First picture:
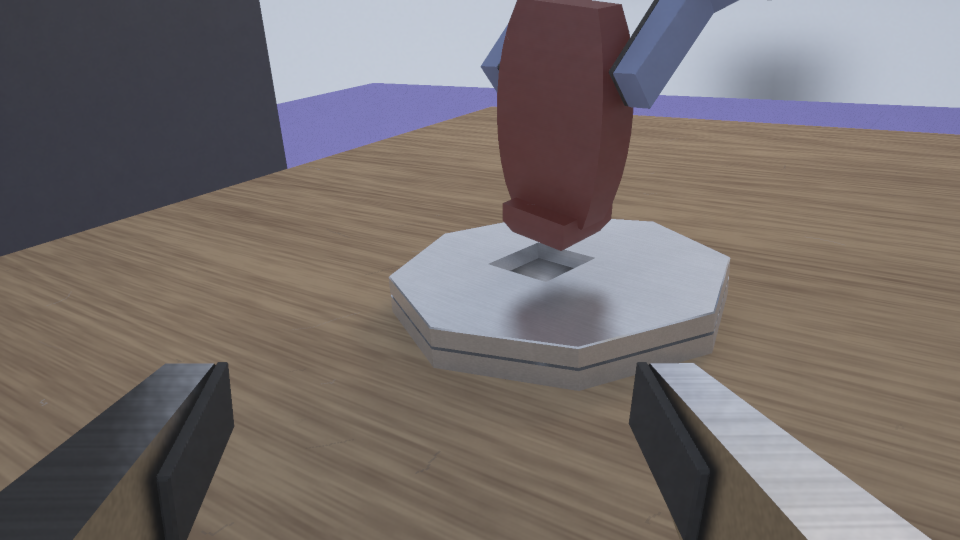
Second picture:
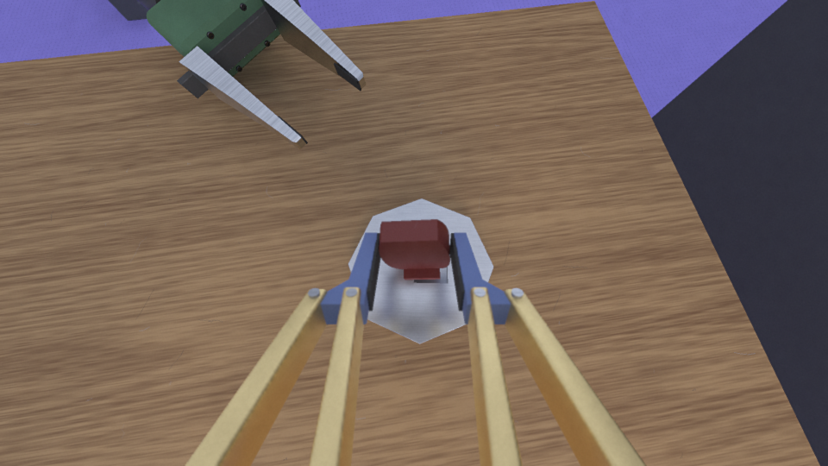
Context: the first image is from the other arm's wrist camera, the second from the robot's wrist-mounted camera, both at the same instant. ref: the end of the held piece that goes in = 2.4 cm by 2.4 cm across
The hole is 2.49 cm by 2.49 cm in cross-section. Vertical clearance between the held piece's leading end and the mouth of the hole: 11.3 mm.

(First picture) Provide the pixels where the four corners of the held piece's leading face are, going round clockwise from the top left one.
x=512, y=231, x=551, y=213, x=599, y=231, x=561, y=251
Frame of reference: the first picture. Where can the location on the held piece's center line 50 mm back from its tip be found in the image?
x=564, y=70
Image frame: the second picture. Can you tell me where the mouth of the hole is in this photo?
x=430, y=266
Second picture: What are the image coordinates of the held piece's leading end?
x=422, y=263
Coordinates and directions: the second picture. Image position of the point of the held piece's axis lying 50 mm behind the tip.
x=413, y=242
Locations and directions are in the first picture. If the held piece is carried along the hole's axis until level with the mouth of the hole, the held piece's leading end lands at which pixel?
x=557, y=264
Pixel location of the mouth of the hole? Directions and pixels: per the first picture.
x=541, y=260
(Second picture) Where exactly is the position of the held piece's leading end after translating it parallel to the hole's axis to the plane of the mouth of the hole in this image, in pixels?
x=422, y=266
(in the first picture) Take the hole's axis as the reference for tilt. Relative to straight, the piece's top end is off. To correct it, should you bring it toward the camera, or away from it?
away
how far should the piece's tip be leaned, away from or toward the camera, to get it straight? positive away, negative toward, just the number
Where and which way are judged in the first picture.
-5.9°
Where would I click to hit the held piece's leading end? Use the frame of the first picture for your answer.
x=556, y=231
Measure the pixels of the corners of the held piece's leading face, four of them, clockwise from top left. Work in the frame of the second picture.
x=409, y=250, x=436, y=249, x=437, y=277, x=409, y=277
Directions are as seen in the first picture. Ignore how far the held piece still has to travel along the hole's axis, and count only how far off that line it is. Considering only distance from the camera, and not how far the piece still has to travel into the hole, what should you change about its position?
Move it farther from the camera
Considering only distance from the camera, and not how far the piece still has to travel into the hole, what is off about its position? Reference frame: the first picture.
It is too close to the camera
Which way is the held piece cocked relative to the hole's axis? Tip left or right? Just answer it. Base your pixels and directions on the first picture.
left
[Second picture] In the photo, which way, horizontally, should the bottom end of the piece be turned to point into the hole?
Left
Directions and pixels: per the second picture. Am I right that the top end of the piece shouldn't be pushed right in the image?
No
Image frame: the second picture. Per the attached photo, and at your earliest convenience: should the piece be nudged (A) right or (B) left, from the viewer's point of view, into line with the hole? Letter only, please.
A
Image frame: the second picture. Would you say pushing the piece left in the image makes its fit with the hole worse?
Yes
